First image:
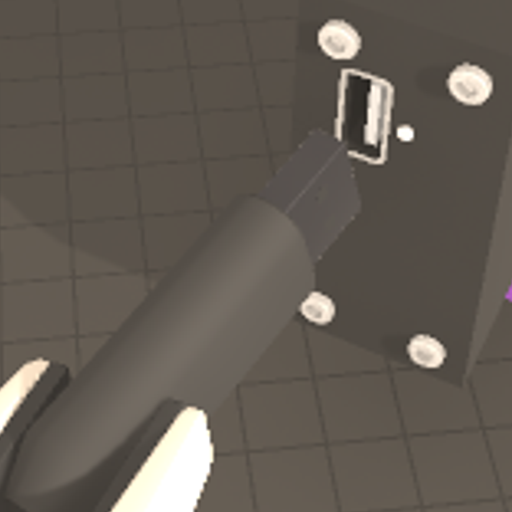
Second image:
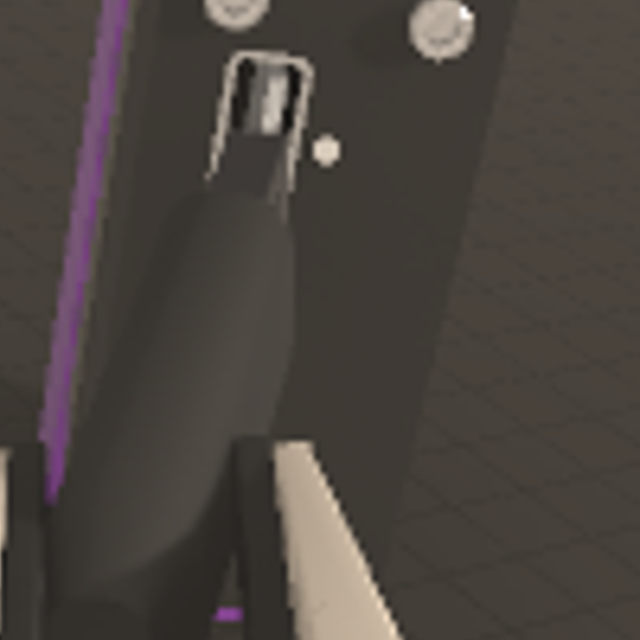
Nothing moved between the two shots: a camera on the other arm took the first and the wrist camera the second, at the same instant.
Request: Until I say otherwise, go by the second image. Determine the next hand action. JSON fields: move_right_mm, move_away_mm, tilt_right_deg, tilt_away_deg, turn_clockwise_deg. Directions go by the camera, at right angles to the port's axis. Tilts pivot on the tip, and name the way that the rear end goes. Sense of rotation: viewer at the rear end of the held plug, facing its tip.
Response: {"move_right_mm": 0.6, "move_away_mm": -2.1, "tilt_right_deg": 14, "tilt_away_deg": -7, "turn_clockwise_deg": 10}
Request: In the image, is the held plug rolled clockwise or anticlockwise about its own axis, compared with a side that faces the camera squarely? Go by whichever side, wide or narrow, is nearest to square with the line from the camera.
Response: Anticlockwise
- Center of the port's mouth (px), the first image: (363, 117)
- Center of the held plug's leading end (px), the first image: (339, 167)
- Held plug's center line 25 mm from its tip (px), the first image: (207, 324)
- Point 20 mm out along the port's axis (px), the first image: (292, 231)
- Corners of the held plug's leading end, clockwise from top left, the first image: (315, 127), (346, 141), (363, 206), (333, 192)
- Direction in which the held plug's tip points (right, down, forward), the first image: [0.61, -0.65, 0.46]
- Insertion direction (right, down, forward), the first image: [0.45, -0.60, 0.67]
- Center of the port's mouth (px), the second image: (257, 139)
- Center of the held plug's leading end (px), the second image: (258, 198)
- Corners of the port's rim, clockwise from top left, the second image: (238, 56), (305, 66), (276, 218), (211, 209)
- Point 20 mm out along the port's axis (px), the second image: (272, 242)
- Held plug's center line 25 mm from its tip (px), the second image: (194, 387)
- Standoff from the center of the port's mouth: 6.9 mm
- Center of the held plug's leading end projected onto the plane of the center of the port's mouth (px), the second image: (253, 164)
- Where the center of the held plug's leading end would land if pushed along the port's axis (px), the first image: (362, 130)
